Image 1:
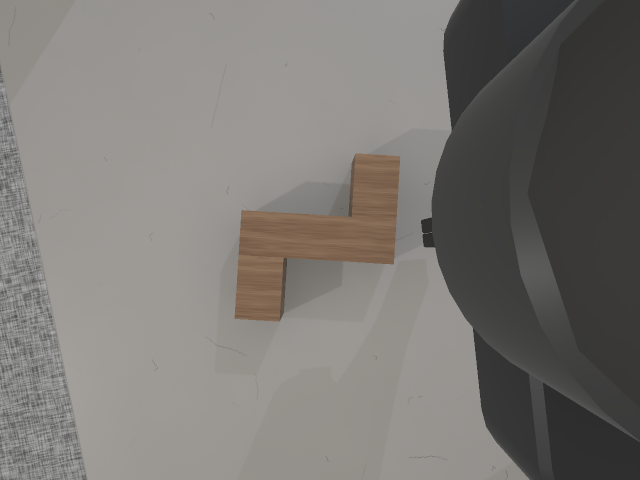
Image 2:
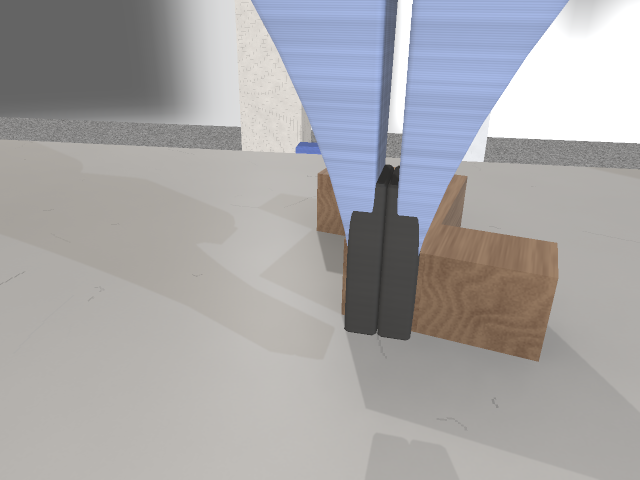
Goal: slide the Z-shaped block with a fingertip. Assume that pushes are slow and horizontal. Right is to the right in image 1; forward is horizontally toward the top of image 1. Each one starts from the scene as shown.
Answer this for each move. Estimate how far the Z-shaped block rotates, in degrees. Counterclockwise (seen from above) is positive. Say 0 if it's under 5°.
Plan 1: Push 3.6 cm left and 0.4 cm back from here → 0
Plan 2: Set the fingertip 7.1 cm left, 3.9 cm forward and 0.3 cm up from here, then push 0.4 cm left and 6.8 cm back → 39
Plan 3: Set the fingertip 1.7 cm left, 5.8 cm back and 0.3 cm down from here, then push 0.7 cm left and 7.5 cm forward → 38
